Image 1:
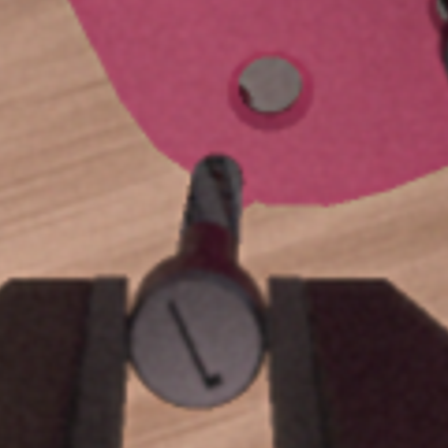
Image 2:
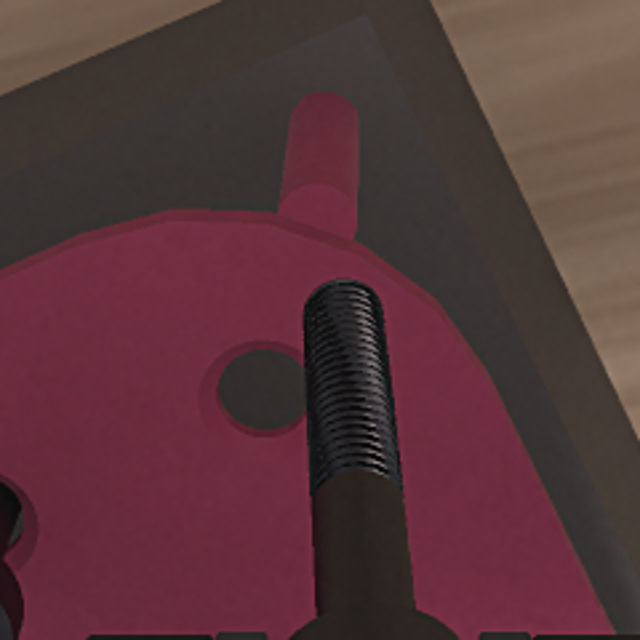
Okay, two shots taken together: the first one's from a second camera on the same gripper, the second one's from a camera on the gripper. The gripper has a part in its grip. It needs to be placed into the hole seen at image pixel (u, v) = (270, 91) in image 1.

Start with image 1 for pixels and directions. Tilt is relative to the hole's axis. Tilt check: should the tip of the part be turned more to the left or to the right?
left
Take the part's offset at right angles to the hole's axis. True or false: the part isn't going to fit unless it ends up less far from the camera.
True
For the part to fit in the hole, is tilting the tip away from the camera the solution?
No
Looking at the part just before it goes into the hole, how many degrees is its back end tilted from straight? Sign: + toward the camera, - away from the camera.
+10°
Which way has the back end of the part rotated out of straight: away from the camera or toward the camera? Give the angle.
Toward the camera, 10°
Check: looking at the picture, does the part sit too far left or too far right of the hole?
Too far left
